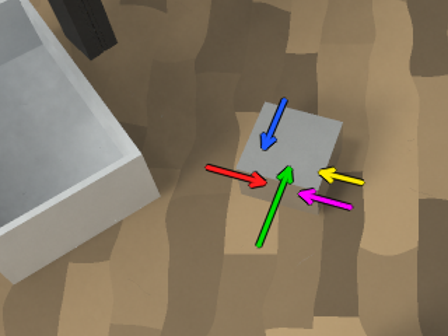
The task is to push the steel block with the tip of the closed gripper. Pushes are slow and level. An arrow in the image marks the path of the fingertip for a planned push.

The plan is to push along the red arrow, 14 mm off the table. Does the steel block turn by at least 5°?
Yes.
